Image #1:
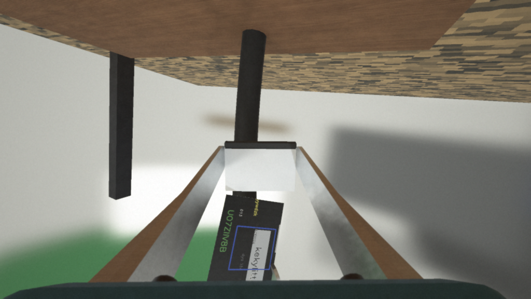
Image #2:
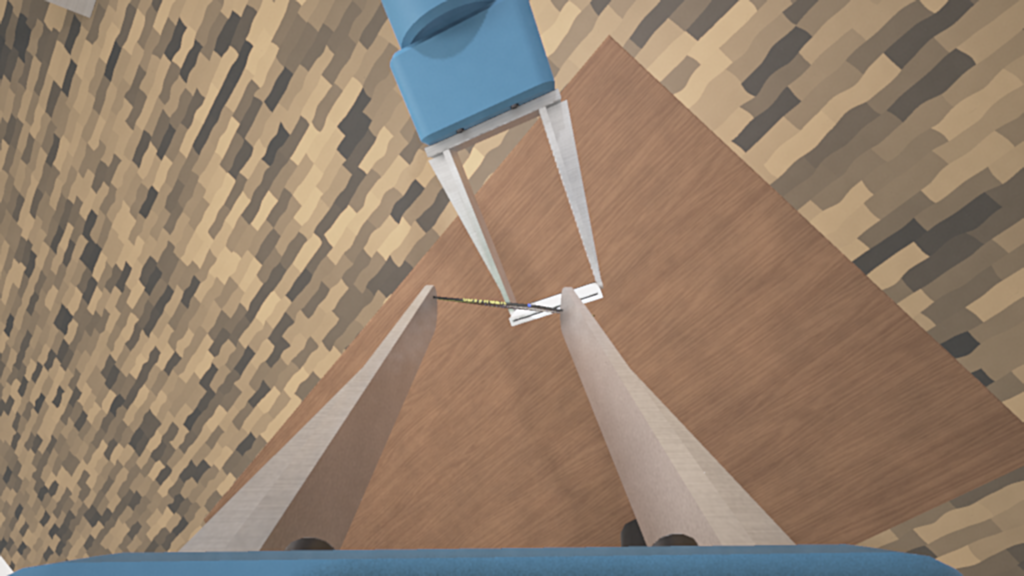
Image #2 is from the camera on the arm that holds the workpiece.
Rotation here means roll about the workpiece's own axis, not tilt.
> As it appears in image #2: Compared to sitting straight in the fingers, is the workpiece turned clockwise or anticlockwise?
clockwise
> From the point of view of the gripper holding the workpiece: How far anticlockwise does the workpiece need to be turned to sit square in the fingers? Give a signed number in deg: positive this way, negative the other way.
6
